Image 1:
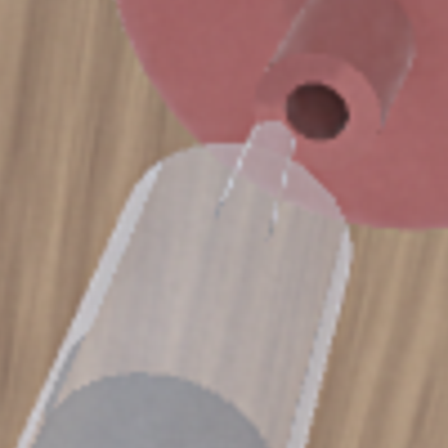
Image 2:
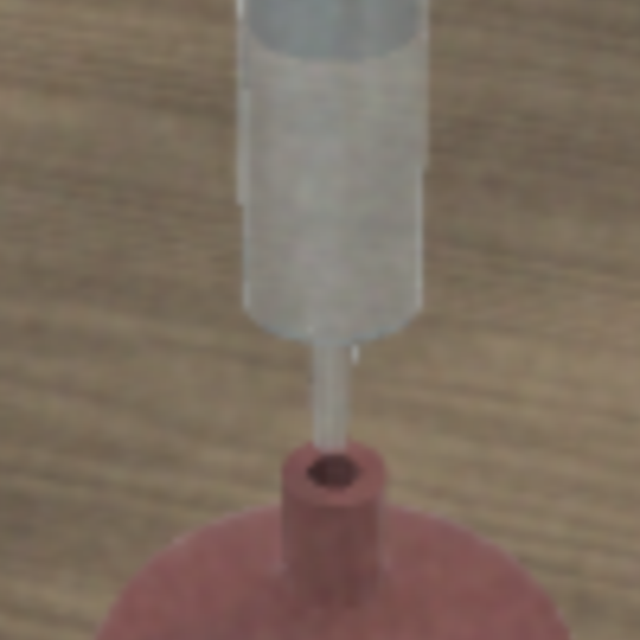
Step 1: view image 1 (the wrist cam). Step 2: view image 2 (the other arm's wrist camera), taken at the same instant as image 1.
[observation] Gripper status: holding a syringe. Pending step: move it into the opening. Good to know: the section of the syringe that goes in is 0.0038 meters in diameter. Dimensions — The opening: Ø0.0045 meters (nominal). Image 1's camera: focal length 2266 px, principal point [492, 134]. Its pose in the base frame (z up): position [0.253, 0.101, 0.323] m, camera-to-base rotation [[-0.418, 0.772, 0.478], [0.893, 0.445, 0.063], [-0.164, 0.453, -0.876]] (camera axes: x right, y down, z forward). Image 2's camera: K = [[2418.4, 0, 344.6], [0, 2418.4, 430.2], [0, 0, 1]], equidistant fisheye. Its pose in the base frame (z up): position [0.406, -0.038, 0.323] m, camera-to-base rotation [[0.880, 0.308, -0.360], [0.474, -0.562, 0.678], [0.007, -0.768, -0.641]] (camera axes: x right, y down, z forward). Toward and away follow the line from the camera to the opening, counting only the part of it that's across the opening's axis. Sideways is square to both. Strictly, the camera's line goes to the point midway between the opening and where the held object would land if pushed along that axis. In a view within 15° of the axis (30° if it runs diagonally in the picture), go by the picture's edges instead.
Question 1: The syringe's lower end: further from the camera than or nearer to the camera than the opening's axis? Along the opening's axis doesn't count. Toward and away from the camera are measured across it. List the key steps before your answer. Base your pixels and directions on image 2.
Image 2: tip at [331, 441], opening at [334, 471]
Image 1: tip at [272, 140], opening at [316, 112]
Let g be the gap along the axis, d the offset away from image 2's camera, and s the offset to the right in image 2
s ≈ -0.3 mm
In image 2 it looks 2.5 mm out along the axis: 0.76 g + 0.65 d = 2.5
In image 1 it looks -1.7 mm across the axis (right is positive): 0.87 d + 0.49 s = -1.7
Solving: g = 4.8 mm, d = -1.8 mm
So: Nearer
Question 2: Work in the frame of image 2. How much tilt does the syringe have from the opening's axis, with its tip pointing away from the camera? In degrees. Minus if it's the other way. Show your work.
If it were straight, the syringe would be seen about 50° from end-on
It's seen about 55° from end-on
Its rear end leans 55 - 50 = 5° further from the camera, so its tip points nearer to the camera
So: -5
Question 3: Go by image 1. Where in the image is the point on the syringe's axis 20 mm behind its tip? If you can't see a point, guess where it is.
[218, 295]
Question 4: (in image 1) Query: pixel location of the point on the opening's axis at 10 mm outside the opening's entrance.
[281, 180]
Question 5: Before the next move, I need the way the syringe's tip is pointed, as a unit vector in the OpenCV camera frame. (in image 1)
[0.07, -0.45, 0.89]
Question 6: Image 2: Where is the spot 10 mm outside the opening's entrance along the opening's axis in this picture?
[335, 380]
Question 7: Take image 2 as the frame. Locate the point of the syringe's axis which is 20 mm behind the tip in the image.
[332, 234]
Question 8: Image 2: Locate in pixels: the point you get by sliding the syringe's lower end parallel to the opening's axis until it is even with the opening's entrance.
[331, 486]
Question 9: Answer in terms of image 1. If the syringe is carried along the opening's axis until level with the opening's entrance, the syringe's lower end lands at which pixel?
[290, 108]
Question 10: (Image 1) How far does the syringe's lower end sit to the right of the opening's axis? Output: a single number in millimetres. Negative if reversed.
-1.7
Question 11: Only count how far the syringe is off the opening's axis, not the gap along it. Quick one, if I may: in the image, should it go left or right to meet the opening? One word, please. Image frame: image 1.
right
